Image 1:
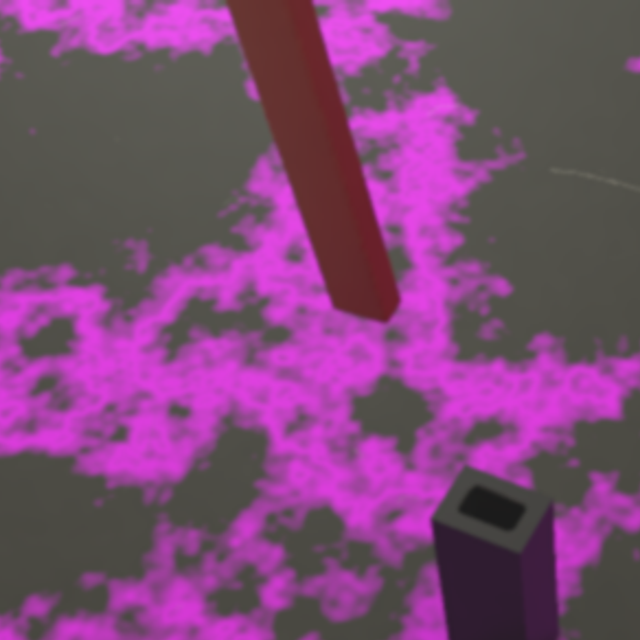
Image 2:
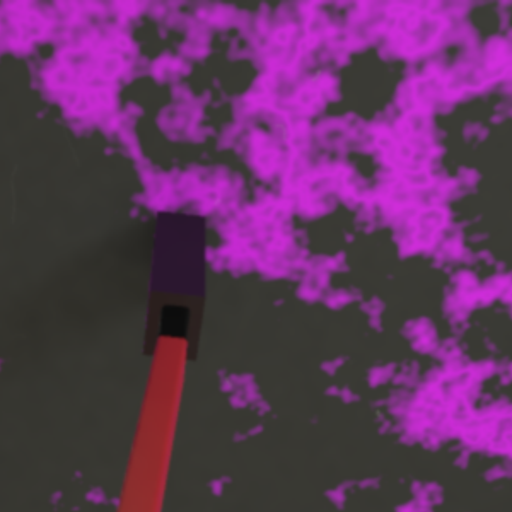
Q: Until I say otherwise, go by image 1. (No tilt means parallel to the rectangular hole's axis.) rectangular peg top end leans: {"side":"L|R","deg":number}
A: {"side":"L","deg":5}
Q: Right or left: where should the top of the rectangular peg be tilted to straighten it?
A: right
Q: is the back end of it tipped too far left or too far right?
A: left
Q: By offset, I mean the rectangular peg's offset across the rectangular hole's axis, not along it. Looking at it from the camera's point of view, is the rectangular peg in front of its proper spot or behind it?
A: behind
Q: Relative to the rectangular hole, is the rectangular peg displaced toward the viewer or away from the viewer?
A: Away from the viewer
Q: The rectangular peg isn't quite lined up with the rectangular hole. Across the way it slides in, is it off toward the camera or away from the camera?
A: away
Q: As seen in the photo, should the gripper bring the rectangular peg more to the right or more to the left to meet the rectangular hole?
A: It should bring it more to the right.
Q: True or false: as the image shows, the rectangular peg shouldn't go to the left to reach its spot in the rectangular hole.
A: True
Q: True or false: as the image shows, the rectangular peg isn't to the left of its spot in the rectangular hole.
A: False
